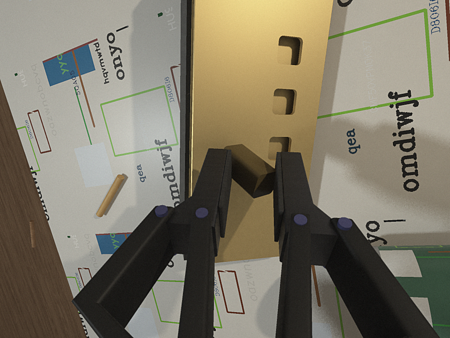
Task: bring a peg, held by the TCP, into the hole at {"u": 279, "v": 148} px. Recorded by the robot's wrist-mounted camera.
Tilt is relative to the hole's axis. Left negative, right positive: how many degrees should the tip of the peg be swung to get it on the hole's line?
21°
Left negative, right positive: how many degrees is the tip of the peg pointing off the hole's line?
-21°
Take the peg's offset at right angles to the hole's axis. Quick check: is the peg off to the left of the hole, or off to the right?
It's off to the left.
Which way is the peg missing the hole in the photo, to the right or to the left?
It's missing it to the left.
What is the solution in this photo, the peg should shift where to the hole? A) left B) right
B
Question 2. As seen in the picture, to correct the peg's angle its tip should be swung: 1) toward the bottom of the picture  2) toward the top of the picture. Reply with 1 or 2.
1
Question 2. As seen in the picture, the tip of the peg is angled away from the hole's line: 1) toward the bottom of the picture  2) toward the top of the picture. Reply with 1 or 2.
2
